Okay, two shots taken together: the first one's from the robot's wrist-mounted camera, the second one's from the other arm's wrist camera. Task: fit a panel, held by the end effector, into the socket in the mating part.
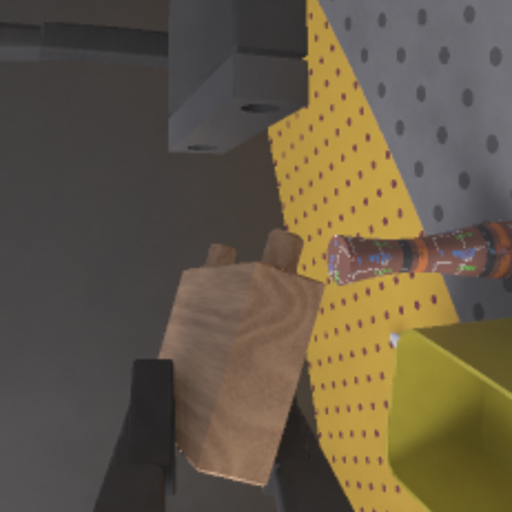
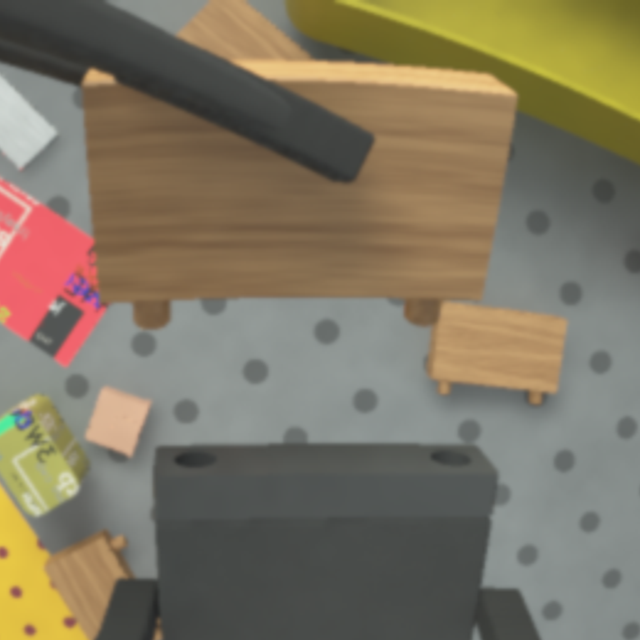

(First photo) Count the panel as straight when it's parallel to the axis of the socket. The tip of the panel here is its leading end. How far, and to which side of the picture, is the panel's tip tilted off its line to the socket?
15° to the right
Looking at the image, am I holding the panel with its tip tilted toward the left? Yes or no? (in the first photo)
No
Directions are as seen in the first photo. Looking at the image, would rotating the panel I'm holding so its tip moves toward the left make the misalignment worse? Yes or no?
No
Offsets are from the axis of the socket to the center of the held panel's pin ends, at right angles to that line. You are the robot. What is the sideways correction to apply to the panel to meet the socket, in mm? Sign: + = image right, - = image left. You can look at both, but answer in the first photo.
-5 mm
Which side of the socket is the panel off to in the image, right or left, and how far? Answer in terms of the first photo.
Right, 5 mm
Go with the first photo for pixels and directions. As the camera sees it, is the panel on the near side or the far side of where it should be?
the near side
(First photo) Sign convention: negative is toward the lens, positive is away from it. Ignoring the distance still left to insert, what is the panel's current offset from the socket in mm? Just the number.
-5
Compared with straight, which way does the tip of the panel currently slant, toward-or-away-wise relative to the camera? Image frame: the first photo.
Away from the camera
